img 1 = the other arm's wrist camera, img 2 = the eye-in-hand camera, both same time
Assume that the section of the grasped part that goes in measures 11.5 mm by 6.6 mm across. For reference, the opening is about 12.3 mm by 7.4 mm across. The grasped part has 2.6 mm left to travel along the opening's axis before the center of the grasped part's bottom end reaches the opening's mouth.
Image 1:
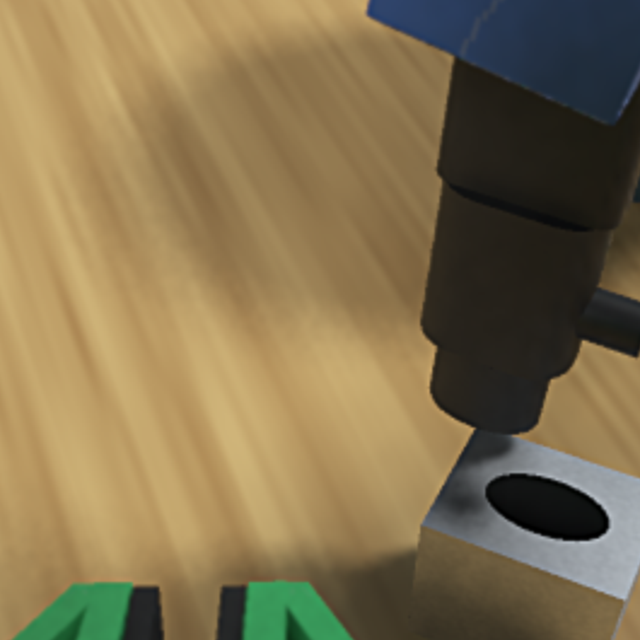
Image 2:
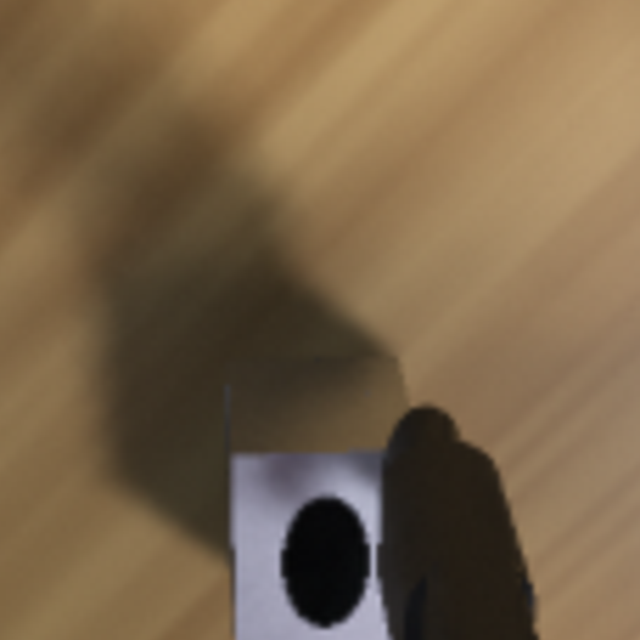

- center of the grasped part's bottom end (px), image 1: (483, 407)
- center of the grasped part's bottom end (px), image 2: (422, 467)
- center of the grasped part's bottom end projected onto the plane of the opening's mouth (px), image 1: (479, 425)
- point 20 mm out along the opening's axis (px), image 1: (585, 349)
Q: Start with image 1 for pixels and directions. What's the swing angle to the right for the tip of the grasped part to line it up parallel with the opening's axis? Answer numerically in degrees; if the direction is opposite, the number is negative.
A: 2
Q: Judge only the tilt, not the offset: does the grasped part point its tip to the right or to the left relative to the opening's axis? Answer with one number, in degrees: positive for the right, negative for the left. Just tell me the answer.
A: -2
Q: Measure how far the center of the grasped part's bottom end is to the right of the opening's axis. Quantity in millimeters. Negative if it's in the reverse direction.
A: -8.0
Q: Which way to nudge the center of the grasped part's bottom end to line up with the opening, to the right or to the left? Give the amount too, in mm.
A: right, 8.0 mm
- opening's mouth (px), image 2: (325, 563)
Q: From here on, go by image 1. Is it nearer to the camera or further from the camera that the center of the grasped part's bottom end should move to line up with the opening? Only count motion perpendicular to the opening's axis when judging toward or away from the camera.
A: nearer
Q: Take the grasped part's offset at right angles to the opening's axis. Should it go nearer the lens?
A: Yes
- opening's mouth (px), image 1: (546, 506)
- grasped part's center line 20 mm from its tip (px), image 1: (519, 243)
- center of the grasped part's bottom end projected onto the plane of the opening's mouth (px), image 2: (418, 452)
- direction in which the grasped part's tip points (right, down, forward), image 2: [-0.07, -0.63, 0.77]
